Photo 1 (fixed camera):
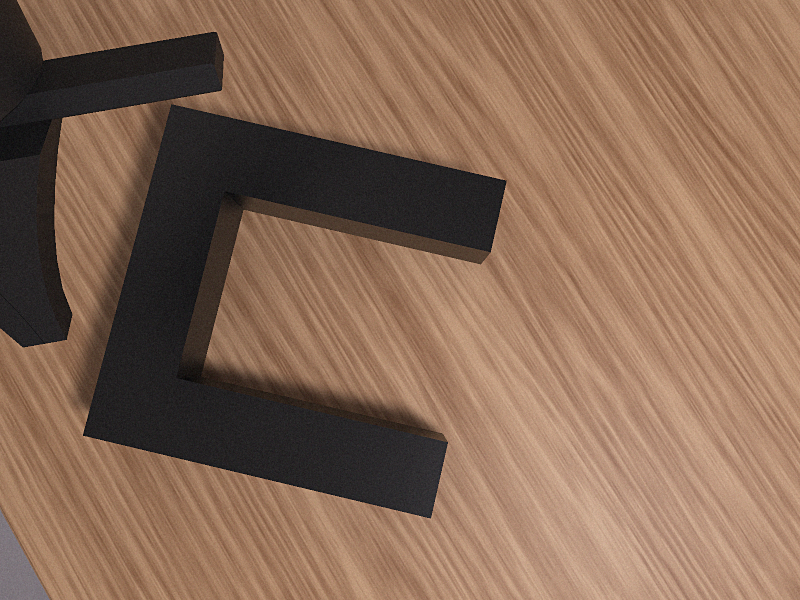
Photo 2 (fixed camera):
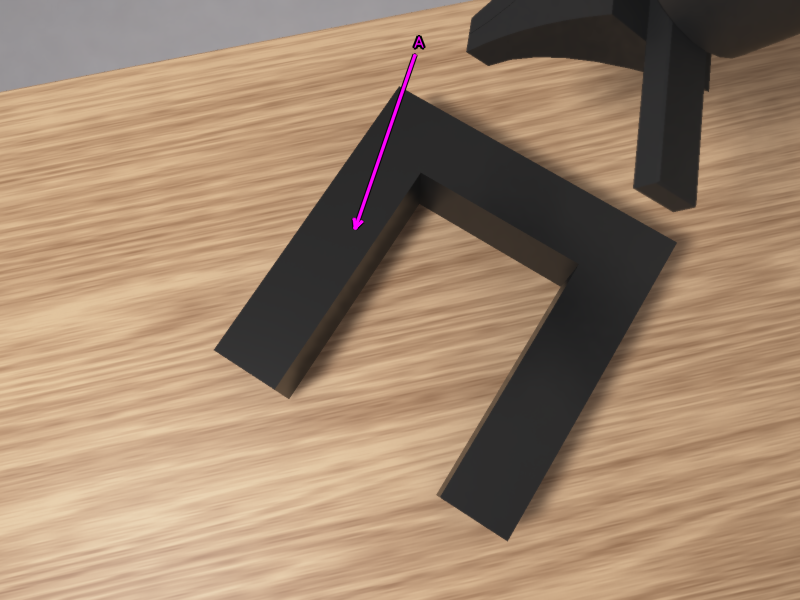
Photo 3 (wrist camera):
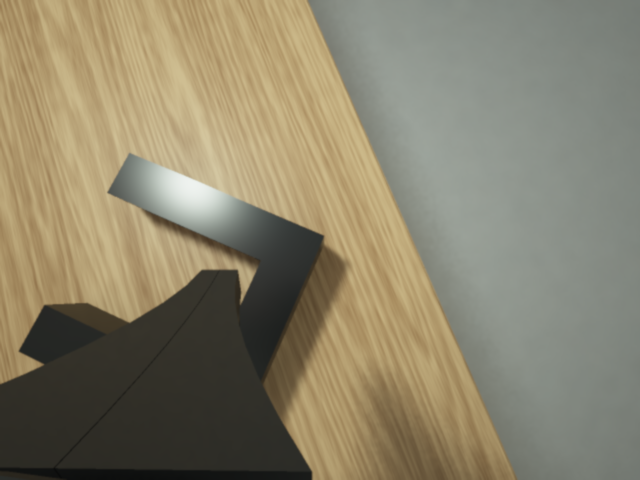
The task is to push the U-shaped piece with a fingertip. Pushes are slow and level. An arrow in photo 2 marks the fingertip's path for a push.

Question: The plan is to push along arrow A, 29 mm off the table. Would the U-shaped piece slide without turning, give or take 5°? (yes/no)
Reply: no

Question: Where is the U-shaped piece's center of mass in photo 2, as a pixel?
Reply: (460, 283)
